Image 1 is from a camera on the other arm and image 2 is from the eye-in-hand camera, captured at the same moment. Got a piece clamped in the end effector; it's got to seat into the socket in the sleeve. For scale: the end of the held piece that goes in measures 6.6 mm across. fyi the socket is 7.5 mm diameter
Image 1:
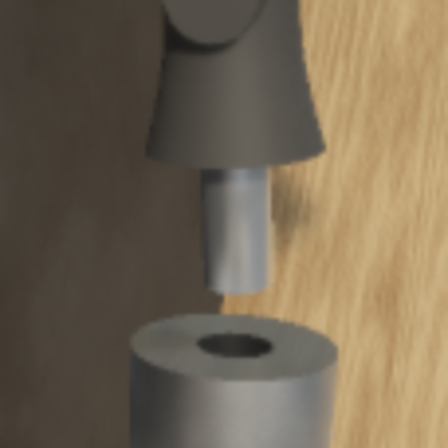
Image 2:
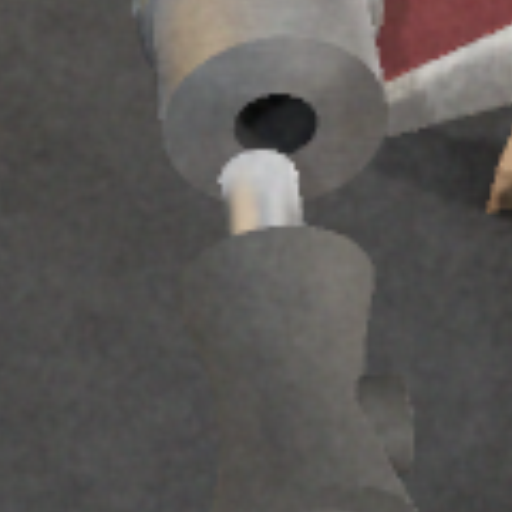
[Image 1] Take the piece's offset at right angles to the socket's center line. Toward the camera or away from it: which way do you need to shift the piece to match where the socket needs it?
Toward

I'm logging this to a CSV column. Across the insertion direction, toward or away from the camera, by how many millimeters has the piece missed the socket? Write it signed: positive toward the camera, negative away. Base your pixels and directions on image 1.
-2.1

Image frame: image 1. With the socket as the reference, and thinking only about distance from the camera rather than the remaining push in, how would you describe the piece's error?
Further from the camera than the target

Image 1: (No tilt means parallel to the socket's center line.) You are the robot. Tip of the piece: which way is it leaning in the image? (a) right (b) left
a
